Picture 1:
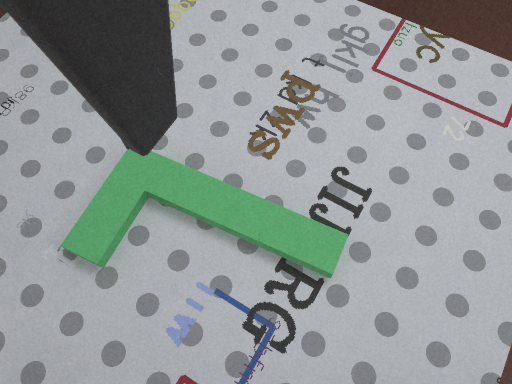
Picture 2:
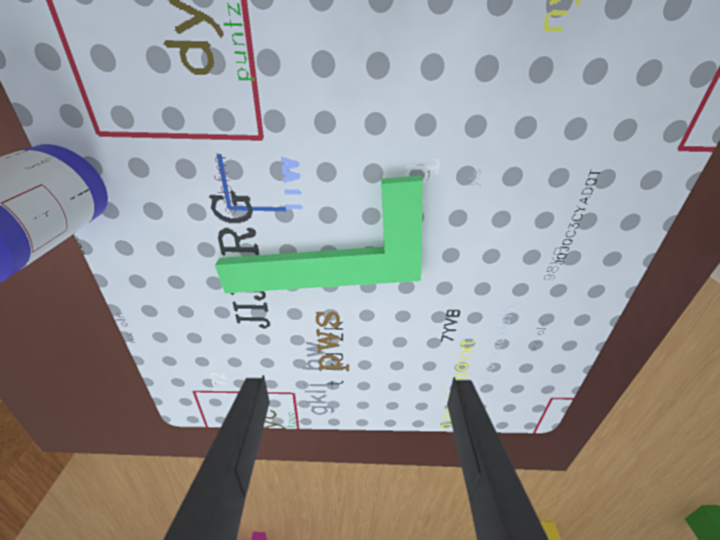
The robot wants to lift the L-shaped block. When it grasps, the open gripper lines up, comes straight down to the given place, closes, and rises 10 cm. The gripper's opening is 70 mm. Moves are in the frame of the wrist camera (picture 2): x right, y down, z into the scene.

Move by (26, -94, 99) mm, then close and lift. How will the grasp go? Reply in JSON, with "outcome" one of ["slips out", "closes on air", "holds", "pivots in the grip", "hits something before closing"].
{"outcome": "holds"}

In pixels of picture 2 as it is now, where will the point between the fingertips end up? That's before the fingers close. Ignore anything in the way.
(398, 197)

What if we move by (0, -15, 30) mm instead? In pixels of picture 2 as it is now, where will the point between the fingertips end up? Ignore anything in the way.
(358, 336)

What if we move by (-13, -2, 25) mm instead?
(329, 366)

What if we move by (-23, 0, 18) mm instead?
(306, 375)

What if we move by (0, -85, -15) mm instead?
(358, 155)
